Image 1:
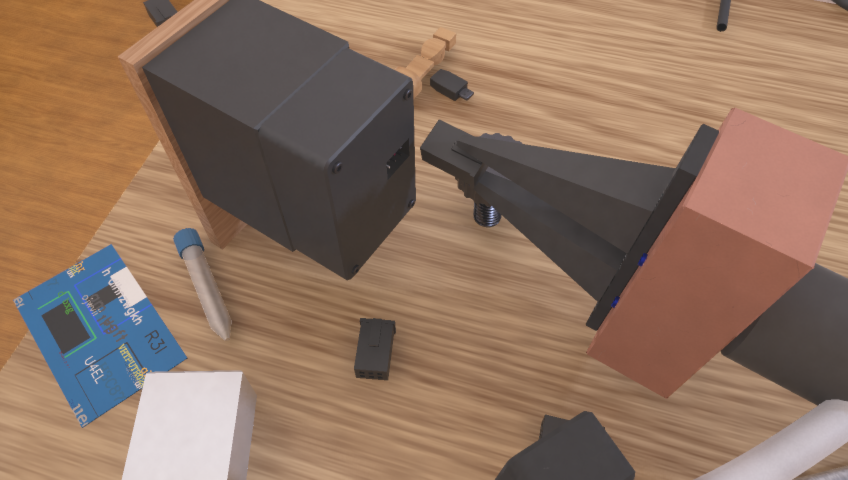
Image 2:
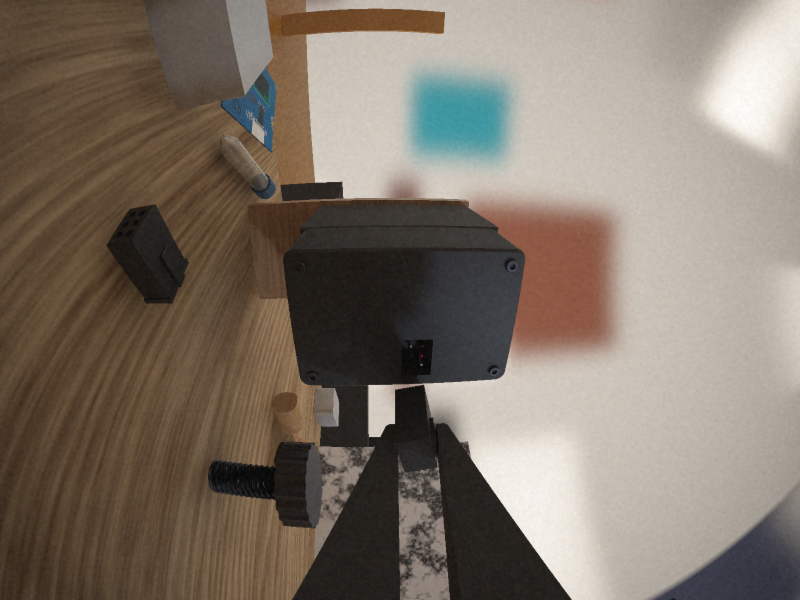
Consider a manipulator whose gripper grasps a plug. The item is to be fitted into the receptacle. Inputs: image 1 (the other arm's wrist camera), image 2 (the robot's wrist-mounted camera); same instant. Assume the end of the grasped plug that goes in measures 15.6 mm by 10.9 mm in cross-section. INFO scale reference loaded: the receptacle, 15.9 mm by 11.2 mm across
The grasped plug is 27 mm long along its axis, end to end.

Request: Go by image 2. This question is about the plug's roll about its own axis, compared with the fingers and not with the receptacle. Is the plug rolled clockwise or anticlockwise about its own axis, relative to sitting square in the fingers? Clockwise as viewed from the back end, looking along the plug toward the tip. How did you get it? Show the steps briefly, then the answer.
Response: Across its tip, its midline runs from [399, 403] to [427, 398]
Square in the fingers, that would run from [399, 401] to [427, 401]
So it's rolled about 13° anticlockwise
=> anticlockwise
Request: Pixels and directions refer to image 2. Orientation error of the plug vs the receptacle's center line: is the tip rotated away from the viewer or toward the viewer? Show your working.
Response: If it were straight, the plug would be seen about 42° from end-on
It's seen about 44° from end-on
Its back end leans 44 - 42 = 2° away from the viewer, so its tip points toward the viewer
=> toward
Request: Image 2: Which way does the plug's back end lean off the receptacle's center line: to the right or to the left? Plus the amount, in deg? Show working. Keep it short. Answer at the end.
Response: Tip at [413, 401]
20 mm back along its center line: [415, 441]
If it were straight, that would be at [419, 439]
The difference has a component of 3.5 px to the left
At about 2.96 px/mm, that's 3.5 / 2.96 = 1.2 mm
Its back end leans asin(1.2 / 20) = 3° that way, so its tip points to the right
=> 3° left
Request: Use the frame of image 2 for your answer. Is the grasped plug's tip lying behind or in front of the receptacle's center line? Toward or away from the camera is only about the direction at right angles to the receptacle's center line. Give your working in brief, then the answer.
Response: Image 2: tip at [413, 401], receptacle at [416, 358]
Image 1: tip at [430, 139], receptacle at [398, 159]
Let g be the gap along the axis, d the offset away from image 2's camera, and s the offset to the right in image 2
s ≈ -3.9 mm
In image 2 it looks 16.1 mm out along the axis: 0.58 g + 0.82 d + 0.02 s = 16.1
In image 1 it looks 8.3 mm out along the axis: 0.92 g + 0.16 d - 0.36 s = 8.3
Solving: g = 4.6 mm, d = 16.5 mm
=> behind
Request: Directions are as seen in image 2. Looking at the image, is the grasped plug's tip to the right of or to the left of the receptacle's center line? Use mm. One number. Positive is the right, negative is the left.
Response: -3.9
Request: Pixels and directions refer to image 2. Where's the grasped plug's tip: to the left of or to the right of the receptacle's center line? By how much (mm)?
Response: 3.9 mm left
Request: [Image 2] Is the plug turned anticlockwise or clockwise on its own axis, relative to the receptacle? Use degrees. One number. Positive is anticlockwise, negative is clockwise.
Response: 13
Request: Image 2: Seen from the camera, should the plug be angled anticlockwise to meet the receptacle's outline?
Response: No
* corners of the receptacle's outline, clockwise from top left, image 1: [408, 138], [409, 155], [387, 180], [386, 162]
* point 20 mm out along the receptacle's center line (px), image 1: [438, 180]
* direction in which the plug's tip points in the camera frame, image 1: [-0.85, -0.47, 0.25]
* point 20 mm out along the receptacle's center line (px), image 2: [423, 393]
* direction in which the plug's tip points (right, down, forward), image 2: [-0.01, -0.45, 0.89]
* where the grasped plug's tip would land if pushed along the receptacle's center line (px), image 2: [412, 393]
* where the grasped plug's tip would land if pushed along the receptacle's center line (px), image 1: [421, 135]
